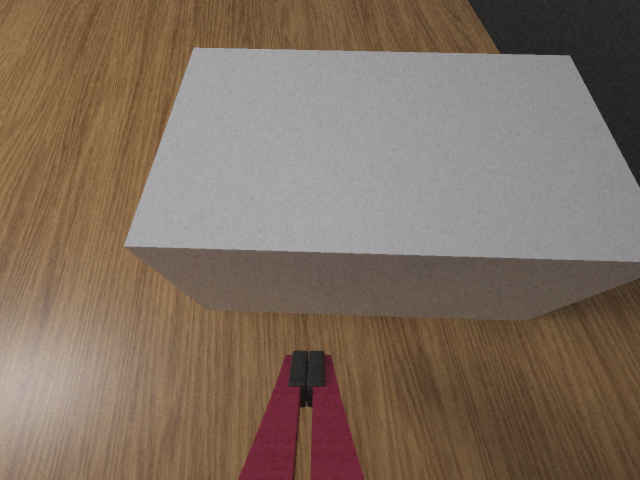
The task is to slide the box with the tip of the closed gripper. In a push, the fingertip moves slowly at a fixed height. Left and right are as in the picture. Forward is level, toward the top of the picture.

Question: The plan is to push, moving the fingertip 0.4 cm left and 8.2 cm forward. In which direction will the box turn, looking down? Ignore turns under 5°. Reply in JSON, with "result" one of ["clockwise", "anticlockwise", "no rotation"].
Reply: {"result": "clockwise"}

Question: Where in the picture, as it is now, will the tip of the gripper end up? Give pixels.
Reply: [303, 191]

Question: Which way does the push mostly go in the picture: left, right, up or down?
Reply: up

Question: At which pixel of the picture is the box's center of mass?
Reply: [371, 194]

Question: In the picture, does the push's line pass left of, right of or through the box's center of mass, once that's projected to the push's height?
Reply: Left of it
